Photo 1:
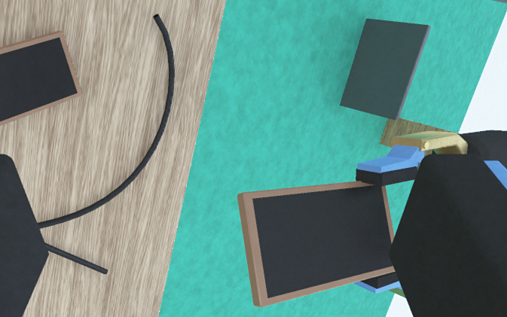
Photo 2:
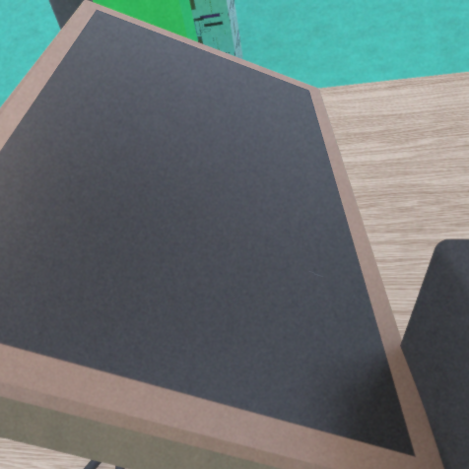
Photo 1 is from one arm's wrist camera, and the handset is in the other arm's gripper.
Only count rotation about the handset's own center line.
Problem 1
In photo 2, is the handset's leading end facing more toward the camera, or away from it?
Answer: Away

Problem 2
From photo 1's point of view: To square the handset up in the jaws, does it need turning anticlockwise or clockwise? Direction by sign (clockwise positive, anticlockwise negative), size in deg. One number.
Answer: 19

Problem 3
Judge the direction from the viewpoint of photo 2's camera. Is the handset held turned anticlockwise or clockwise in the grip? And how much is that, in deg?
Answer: Clockwise, 19 deg

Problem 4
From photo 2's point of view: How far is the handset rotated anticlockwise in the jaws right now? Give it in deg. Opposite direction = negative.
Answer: -19

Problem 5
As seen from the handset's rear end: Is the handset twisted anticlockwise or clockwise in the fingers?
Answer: Clockwise
